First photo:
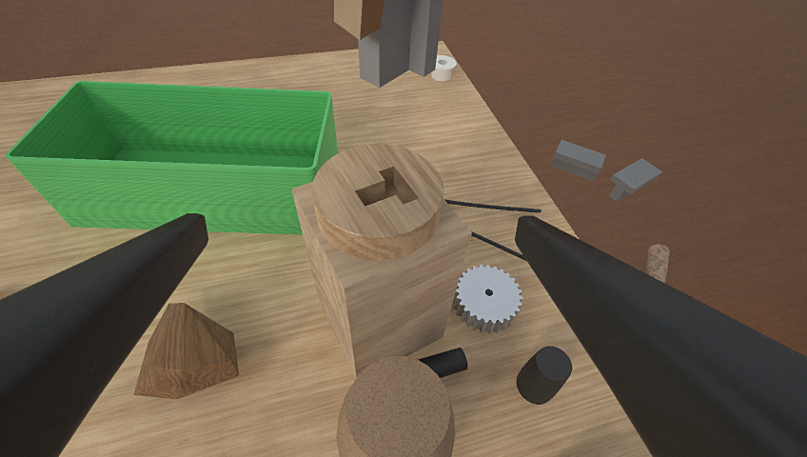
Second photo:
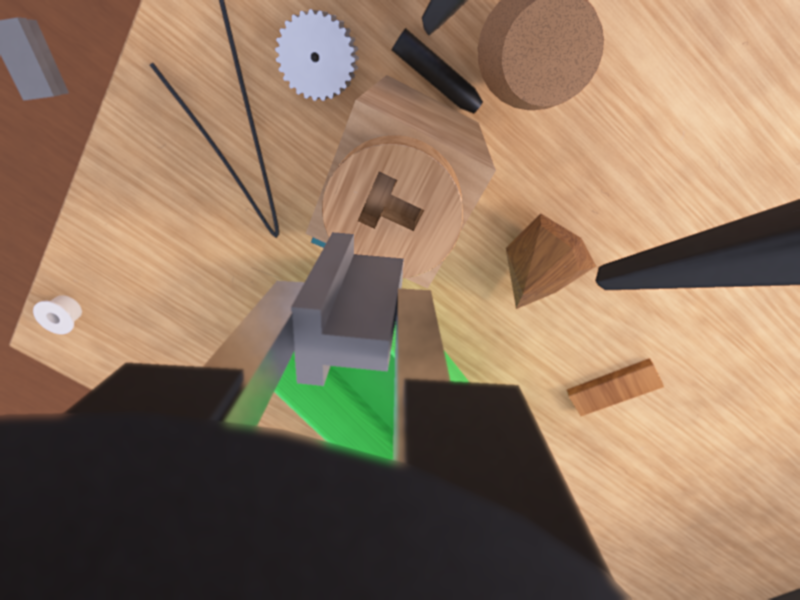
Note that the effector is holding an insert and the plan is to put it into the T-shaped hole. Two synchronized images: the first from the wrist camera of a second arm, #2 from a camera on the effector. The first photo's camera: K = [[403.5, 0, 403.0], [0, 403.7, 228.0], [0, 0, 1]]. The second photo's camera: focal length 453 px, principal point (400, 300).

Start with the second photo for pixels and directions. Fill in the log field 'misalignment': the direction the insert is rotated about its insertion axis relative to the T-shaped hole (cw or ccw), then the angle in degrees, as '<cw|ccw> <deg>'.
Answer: ccw 21.4

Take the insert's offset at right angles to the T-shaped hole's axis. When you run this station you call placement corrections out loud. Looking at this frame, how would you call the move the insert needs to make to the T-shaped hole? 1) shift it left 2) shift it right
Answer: 2
